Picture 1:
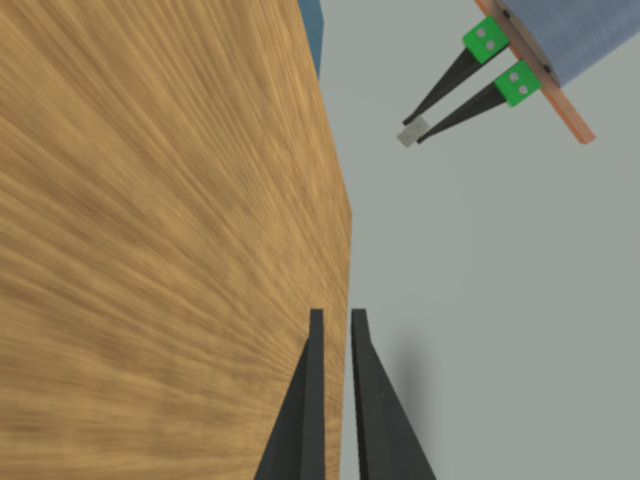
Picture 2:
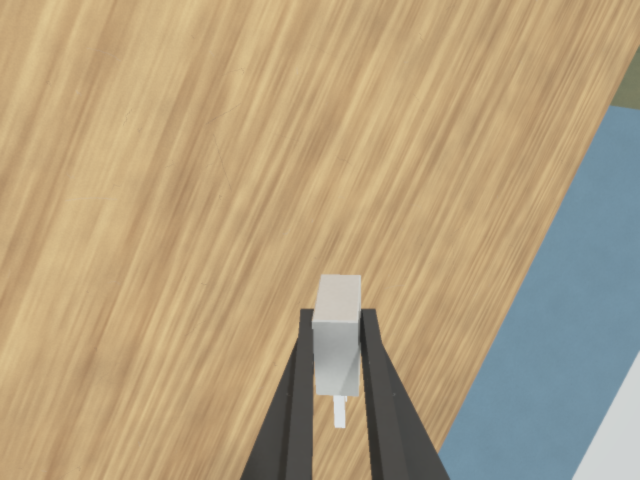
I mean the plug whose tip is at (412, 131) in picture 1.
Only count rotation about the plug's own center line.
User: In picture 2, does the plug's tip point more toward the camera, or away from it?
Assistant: away
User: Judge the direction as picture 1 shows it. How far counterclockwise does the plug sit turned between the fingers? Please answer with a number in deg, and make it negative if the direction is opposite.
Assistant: 6
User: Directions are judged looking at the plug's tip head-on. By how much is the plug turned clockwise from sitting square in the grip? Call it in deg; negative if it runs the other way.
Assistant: -6
